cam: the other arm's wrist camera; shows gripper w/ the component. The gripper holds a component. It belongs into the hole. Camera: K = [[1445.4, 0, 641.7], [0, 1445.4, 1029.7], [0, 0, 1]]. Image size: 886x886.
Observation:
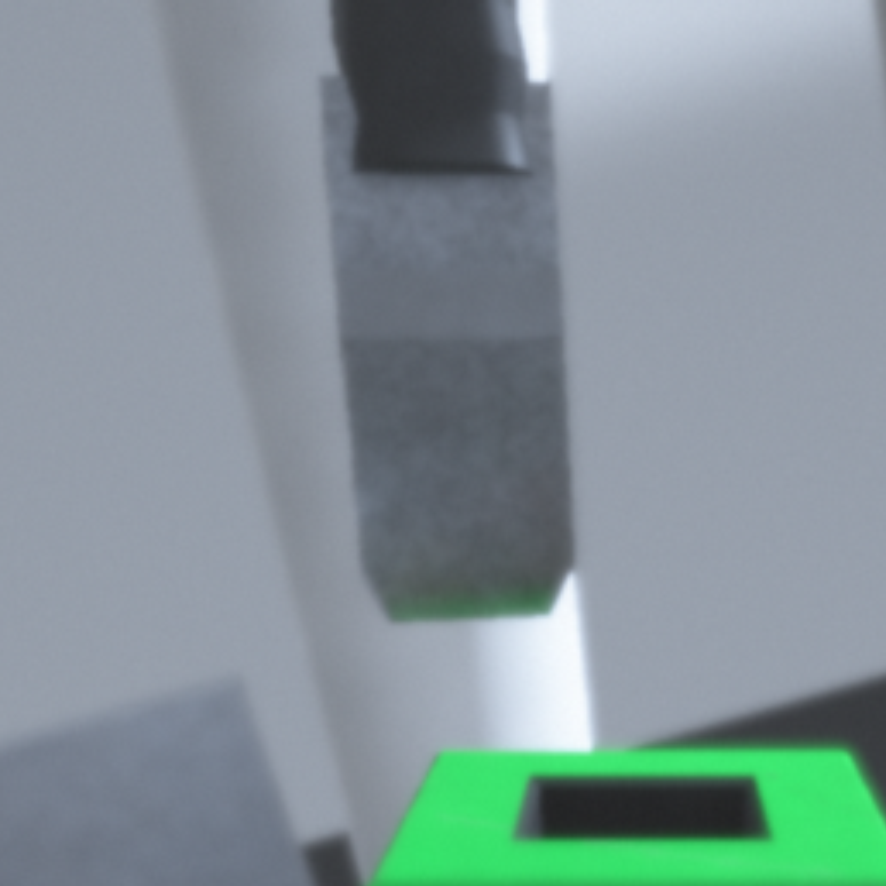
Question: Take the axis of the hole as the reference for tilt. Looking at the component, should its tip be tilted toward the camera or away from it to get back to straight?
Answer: away
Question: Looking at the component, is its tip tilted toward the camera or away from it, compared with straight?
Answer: toward
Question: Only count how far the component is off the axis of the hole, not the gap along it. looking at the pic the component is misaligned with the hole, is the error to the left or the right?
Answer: to the left
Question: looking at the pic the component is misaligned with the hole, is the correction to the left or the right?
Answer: to the right
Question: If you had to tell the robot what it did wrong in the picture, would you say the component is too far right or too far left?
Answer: I'd say it's too far left.
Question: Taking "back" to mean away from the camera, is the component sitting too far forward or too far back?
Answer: too far back
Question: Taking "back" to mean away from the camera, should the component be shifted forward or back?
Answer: forward
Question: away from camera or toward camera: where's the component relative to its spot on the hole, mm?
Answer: away from camera, 2.8 mm
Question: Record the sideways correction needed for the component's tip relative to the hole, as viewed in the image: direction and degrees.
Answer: Left, 2°
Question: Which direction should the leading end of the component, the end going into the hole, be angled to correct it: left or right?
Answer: left
